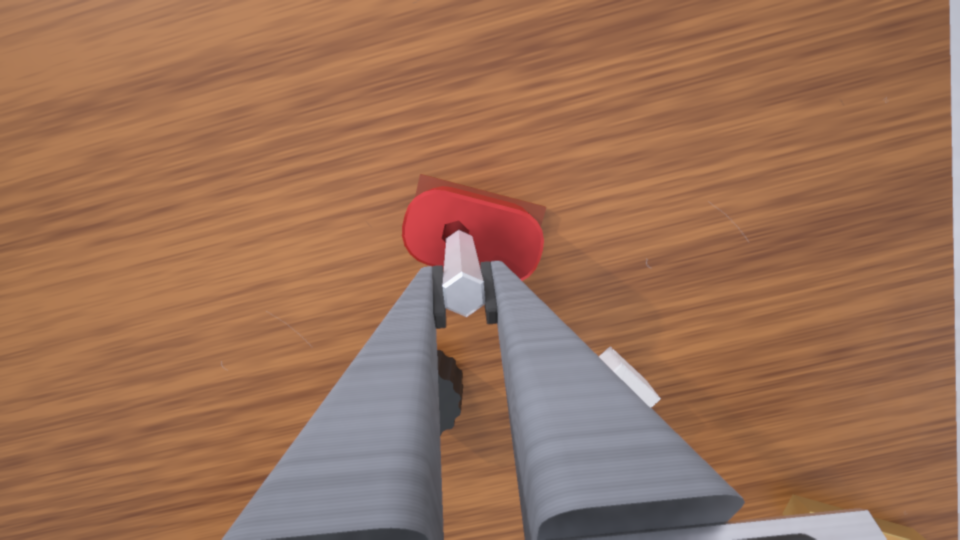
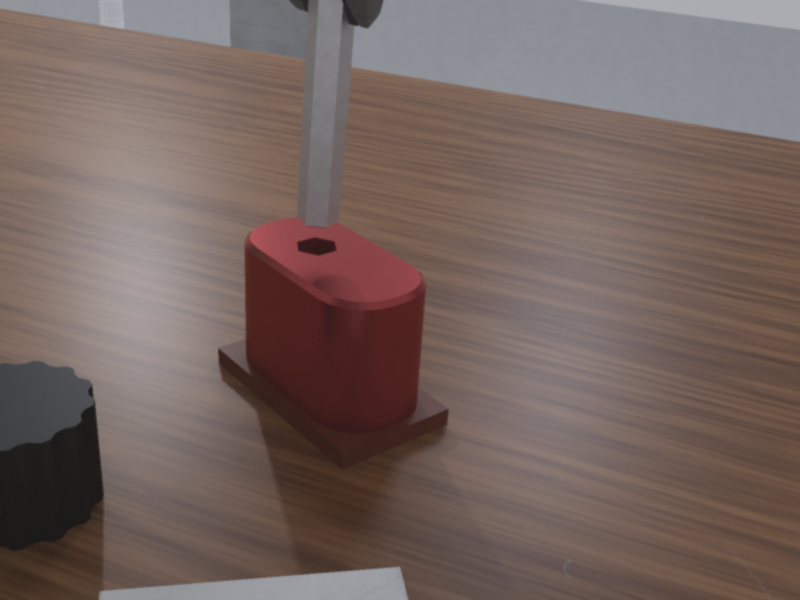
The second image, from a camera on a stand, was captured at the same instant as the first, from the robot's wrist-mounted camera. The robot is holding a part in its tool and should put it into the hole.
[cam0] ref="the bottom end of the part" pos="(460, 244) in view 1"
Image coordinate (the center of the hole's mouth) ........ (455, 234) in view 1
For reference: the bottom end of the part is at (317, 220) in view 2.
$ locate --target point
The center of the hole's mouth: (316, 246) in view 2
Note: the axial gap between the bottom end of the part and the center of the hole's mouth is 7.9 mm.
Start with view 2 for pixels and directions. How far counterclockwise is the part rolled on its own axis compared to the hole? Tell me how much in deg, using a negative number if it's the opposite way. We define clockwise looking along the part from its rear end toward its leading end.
19.6
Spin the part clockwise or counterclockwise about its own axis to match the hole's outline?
clockwise
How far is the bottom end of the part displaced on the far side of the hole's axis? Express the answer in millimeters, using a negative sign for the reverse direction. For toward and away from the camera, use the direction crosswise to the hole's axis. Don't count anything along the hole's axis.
-2.9
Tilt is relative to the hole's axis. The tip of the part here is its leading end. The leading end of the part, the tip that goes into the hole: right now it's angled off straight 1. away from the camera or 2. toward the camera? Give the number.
1
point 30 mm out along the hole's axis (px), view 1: (449, 249)
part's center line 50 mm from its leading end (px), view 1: (463, 282)
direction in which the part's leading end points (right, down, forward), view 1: [-0.05, -0.24, 0.97]
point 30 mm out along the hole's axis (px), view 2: (319, 124)
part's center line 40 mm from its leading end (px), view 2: (329, 50)
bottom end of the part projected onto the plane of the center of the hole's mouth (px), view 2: (317, 251)
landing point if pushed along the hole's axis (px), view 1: (461, 240)
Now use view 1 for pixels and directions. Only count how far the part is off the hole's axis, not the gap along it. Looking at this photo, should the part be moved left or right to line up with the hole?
It should be moved left.
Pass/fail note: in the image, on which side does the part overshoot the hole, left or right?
Right
